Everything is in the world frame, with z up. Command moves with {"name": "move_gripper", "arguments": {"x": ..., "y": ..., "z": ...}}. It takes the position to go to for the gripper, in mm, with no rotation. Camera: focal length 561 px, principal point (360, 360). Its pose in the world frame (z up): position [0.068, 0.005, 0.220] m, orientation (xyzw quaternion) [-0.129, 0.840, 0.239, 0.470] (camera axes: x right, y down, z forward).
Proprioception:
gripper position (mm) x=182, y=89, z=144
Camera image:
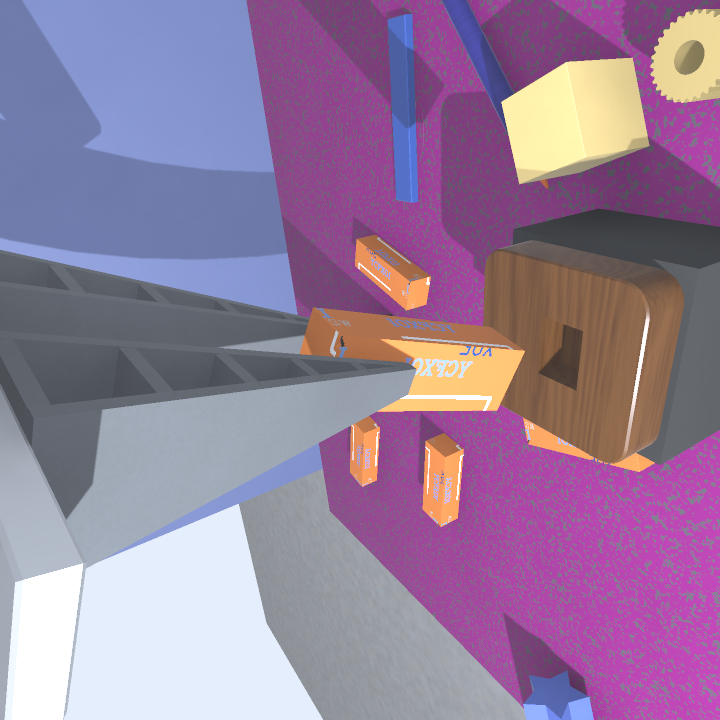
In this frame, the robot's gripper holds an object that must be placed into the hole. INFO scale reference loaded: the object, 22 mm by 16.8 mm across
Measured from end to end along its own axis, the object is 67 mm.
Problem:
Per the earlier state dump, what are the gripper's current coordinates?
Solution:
x=182, y=89, z=144
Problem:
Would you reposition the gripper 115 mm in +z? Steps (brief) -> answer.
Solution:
Now at x=182, y=89, z=144
Move by x=0, y=0, z=115
x: 182 + 0 = 182
y: 89 + 0 = 89
z: 144 + 115 = 259
Final answer: {"name": "move_gripper", "arguments": {"x": 182, "y": 89, "z": 259}}
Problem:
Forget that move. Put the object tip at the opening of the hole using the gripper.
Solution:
{"name": "move_gripper", "arguments": {"x": 182, "y": 93, "z": 112}}
